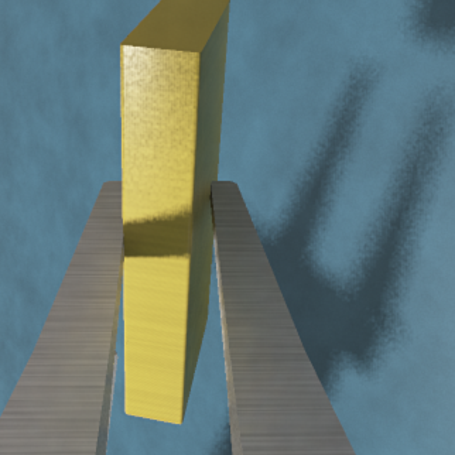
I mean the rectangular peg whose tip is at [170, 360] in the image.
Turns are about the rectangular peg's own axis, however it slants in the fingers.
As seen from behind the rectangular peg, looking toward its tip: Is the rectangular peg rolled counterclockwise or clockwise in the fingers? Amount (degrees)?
clockwise, 12°
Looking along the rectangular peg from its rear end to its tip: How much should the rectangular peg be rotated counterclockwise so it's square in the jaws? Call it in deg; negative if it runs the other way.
12
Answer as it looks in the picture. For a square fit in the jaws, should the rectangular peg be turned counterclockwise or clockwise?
counterclockwise
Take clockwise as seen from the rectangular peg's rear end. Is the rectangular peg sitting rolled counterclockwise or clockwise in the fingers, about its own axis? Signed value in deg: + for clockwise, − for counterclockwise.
12
